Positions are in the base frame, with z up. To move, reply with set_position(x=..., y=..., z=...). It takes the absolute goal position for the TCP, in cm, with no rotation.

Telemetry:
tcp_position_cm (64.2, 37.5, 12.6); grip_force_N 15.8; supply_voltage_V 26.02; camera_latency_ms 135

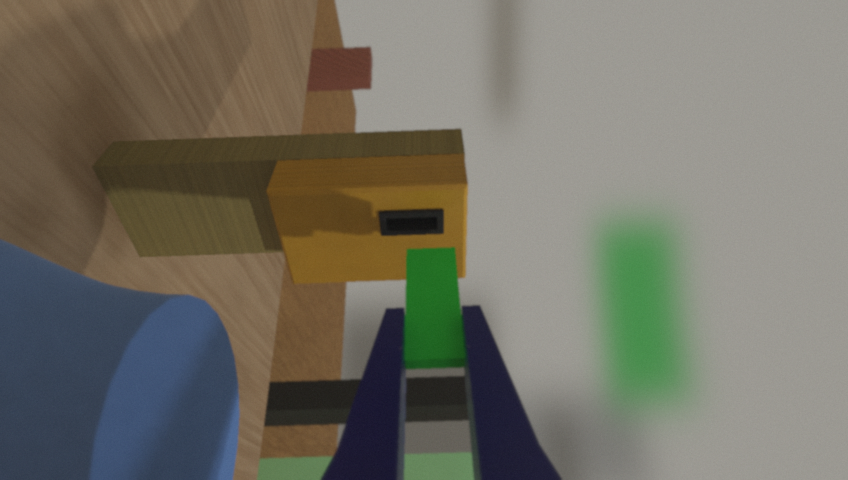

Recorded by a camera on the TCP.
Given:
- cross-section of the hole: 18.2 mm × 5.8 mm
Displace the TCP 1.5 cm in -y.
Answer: set_position(x=64.2, y=36.0, z=12.6)
